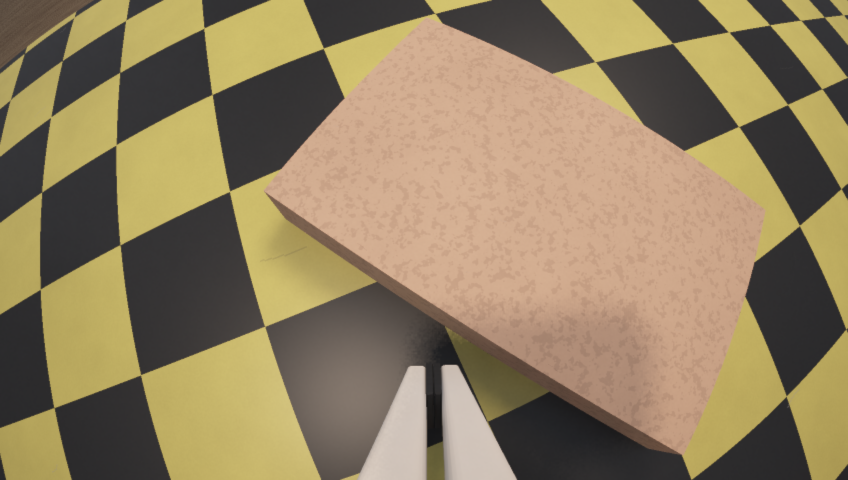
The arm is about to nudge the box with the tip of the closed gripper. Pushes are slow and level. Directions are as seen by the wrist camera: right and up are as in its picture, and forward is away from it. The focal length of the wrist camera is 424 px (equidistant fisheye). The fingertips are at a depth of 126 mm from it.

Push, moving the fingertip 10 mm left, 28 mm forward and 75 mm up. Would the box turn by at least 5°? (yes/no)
yes

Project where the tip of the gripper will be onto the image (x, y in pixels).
(405, 156)

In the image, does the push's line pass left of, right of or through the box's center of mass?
Left of it
